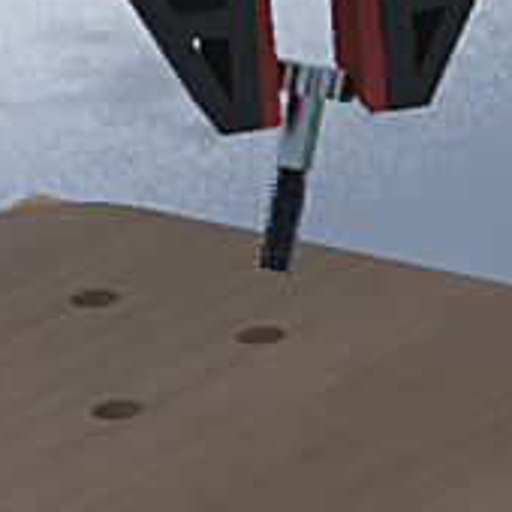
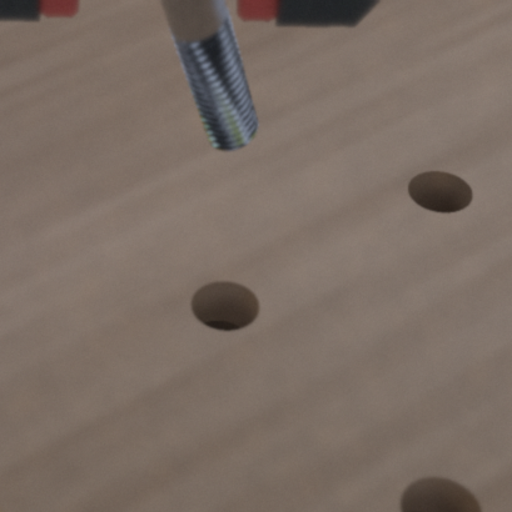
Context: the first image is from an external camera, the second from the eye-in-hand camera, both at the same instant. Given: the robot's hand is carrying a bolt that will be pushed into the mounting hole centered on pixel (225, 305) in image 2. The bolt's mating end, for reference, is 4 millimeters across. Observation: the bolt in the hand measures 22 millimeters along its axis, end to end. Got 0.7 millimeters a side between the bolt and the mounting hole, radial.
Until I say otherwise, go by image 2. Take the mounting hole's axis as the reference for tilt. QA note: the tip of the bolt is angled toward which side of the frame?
Right

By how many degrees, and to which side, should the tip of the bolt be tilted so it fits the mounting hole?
16.7° to the left

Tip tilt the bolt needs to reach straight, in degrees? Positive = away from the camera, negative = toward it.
-14.0°

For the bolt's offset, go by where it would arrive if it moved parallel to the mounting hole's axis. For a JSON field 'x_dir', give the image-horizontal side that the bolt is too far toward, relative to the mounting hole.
left

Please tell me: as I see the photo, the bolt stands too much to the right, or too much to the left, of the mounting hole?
Too much to the left

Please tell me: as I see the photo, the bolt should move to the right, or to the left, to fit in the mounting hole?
To the right

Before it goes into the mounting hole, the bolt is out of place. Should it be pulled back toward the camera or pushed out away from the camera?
Pulled back

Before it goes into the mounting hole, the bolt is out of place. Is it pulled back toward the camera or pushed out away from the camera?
Pushed out

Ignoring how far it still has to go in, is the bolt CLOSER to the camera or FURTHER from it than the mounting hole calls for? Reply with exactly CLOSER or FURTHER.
FURTHER
